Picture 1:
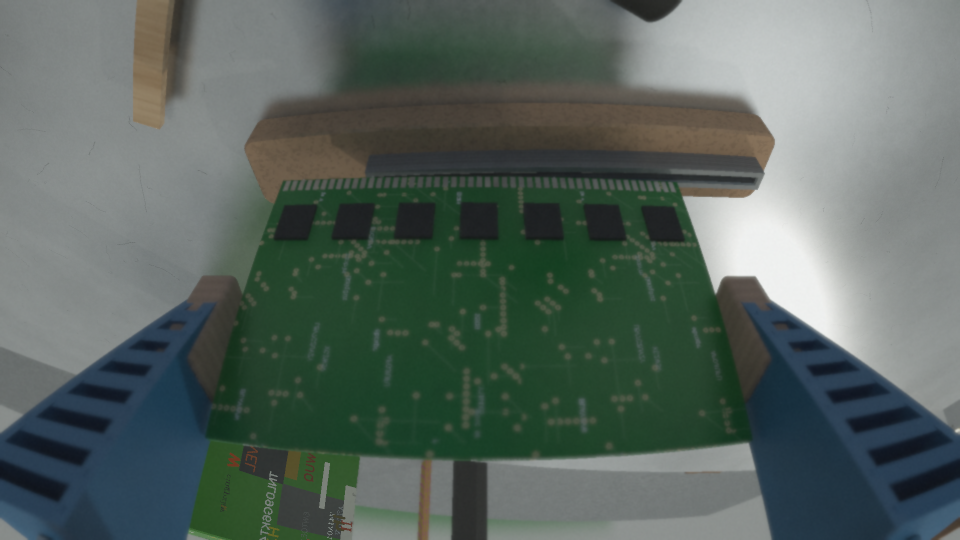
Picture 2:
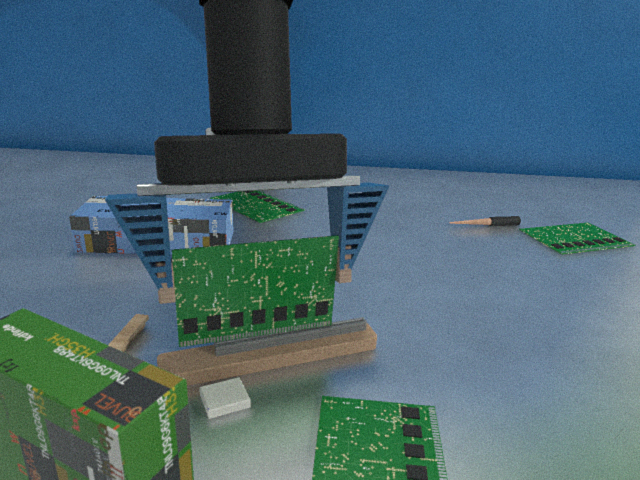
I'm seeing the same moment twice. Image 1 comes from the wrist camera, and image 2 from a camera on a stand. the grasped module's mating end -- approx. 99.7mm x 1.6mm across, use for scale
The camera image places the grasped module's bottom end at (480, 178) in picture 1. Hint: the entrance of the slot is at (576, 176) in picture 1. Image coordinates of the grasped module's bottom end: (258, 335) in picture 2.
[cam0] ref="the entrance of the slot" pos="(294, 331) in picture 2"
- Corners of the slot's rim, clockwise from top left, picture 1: (382, 177), (750, 178), (747, 184), (383, 183)
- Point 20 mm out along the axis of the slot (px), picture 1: (588, 236)
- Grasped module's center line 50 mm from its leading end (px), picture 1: (478, 369)
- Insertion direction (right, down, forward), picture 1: [0.01, -0.78, 0.63]
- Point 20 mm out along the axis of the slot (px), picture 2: (294, 305)
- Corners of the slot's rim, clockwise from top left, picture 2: (221, 342), (359, 319), (360, 321), (221, 344)
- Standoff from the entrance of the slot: 1.2 mm
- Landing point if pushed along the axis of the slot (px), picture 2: (258, 336)
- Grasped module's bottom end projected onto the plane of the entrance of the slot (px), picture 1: (480, 175)
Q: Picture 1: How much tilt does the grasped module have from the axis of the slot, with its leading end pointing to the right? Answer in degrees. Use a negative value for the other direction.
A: 0
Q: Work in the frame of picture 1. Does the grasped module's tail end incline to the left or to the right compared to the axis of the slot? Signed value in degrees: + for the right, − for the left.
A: 0
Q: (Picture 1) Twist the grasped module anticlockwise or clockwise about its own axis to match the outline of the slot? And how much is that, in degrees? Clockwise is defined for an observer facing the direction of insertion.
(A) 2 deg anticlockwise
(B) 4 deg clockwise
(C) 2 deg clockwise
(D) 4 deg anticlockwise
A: A
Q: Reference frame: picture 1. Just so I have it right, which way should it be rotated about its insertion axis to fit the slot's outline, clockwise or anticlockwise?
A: Anticlockwise
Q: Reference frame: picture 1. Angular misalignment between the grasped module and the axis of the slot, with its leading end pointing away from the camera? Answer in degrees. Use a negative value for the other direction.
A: -2
